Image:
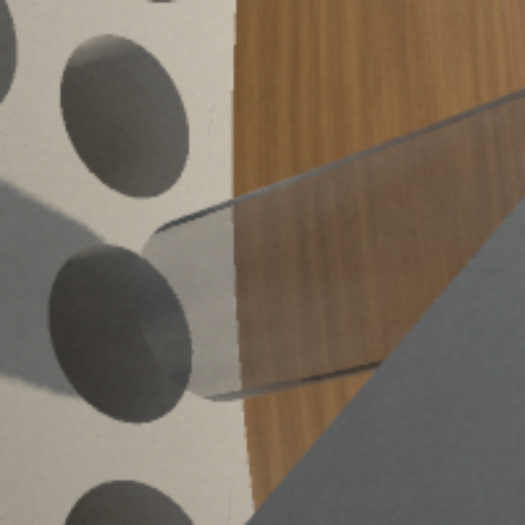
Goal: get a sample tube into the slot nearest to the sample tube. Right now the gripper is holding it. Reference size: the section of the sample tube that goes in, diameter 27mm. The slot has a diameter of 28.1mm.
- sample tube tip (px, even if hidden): (204, 310)
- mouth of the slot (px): (123, 333)
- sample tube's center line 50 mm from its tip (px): (463, 233)
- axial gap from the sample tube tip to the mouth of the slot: 20 mm
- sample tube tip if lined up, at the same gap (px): (197, 313)
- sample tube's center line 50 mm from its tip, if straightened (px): (463, 233)
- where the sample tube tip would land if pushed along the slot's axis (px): (130, 330)
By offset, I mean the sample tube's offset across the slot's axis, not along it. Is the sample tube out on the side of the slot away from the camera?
Yes
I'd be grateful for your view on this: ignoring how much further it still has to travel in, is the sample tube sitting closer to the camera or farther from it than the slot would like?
farther
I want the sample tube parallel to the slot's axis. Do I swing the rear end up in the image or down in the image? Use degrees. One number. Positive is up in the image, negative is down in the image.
0
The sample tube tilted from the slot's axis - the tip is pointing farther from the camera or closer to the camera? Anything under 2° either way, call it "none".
none
